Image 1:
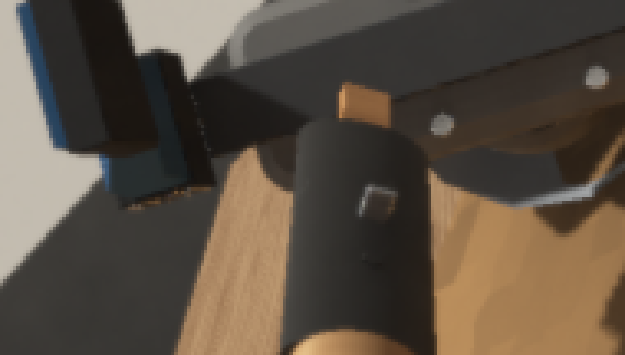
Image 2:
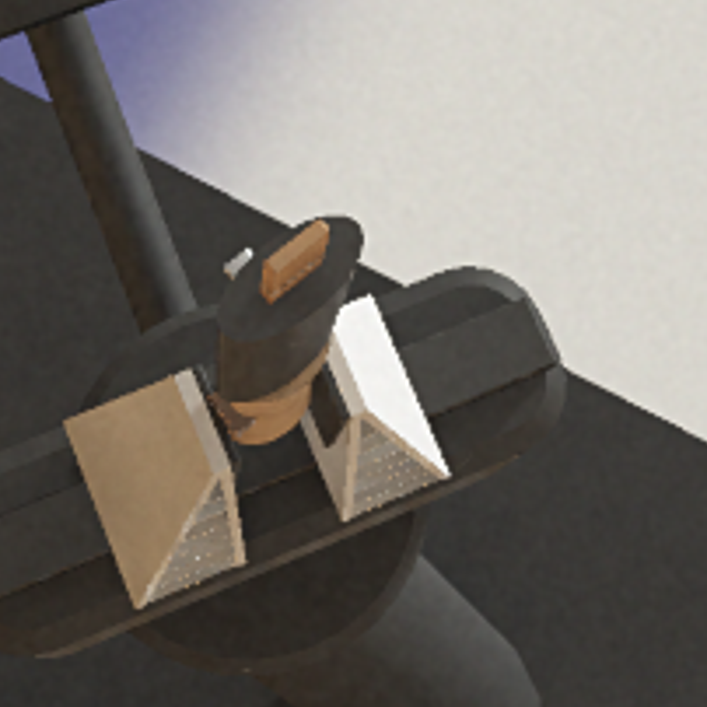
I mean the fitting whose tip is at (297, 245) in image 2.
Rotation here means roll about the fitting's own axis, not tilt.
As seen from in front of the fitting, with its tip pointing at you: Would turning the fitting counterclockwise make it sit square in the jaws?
No
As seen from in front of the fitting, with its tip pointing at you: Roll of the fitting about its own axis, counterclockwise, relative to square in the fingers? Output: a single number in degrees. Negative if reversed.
16
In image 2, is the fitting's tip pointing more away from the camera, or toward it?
Toward
